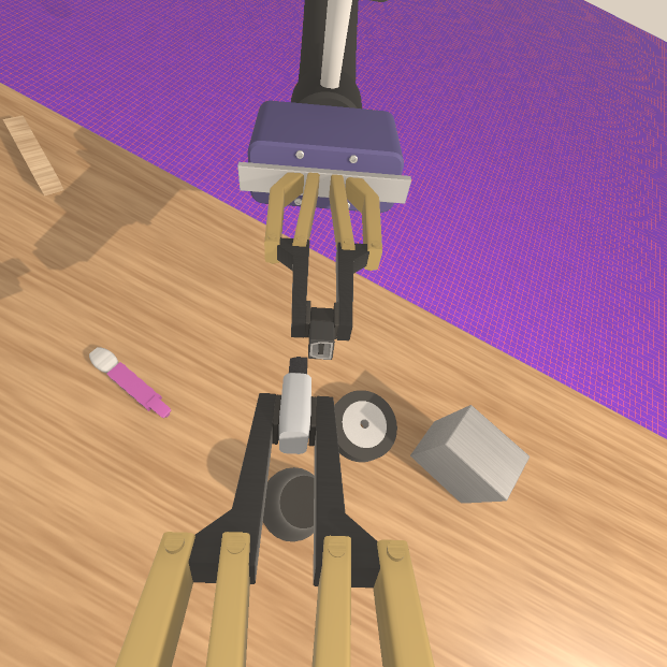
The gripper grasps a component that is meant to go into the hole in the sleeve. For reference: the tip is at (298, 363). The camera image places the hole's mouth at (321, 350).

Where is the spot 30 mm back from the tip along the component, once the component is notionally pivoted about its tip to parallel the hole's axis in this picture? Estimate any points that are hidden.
(294, 423)
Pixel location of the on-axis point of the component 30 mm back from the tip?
(294, 423)
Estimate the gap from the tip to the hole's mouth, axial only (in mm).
10 mm
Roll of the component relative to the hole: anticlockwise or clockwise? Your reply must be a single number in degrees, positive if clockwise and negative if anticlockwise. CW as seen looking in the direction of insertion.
0
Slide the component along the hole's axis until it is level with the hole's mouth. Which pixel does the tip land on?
(299, 347)
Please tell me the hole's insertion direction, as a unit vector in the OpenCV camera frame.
[0.00, -0.63, 0.77]
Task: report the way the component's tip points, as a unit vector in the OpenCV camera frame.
[0.00, -0.63, 0.77]
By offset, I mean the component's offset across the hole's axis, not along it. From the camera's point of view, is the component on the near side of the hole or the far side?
The near side.
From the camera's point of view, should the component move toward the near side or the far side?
Toward the far side.
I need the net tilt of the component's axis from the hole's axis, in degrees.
0°
